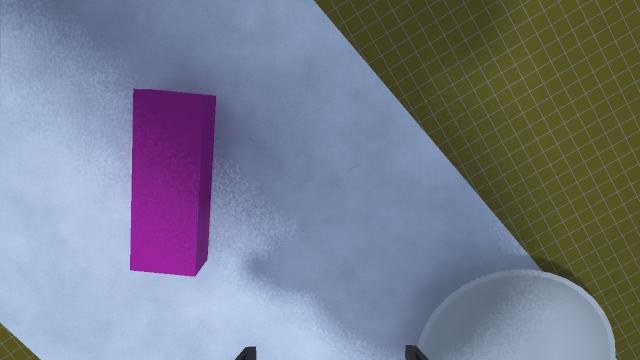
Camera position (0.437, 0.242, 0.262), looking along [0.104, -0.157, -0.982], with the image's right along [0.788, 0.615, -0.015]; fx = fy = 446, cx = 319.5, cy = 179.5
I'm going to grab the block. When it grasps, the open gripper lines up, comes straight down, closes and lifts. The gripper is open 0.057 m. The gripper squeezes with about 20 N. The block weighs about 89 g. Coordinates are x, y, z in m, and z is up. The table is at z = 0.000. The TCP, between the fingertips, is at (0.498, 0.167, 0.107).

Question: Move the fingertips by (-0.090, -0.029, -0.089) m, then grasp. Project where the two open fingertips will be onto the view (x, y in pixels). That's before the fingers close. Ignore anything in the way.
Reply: (122, 209) and (222, 208)

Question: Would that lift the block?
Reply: Yes.
